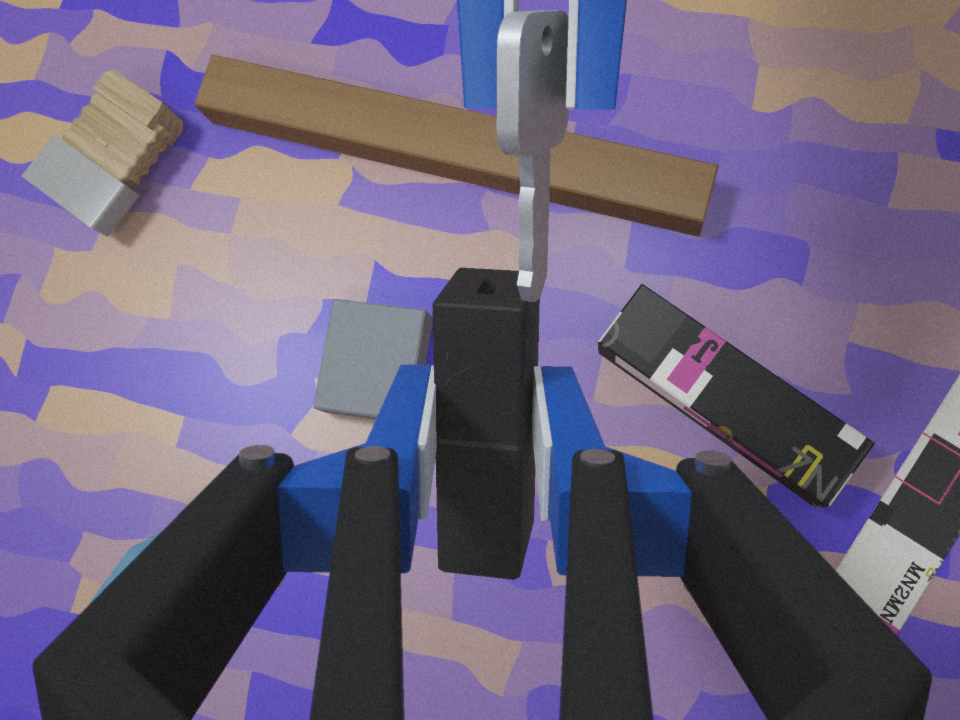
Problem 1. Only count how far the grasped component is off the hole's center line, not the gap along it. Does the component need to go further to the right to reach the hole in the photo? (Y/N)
N
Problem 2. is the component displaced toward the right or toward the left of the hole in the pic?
toward the right
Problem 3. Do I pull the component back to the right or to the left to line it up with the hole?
left
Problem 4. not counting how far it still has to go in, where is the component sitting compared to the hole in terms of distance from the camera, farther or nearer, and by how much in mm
nearer, 10.6 mm
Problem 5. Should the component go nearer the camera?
No
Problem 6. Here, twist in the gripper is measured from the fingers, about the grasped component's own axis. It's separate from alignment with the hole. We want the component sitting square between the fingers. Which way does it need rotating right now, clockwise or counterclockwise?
It needs rotating counterclockwise, by 20°.
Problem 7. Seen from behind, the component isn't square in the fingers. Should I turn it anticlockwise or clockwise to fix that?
anticlockwise
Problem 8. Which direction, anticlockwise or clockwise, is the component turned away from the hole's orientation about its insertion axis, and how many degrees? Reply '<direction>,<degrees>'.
clockwise,15
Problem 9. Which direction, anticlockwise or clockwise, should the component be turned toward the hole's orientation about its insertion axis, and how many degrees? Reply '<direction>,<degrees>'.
anticlockwise,15
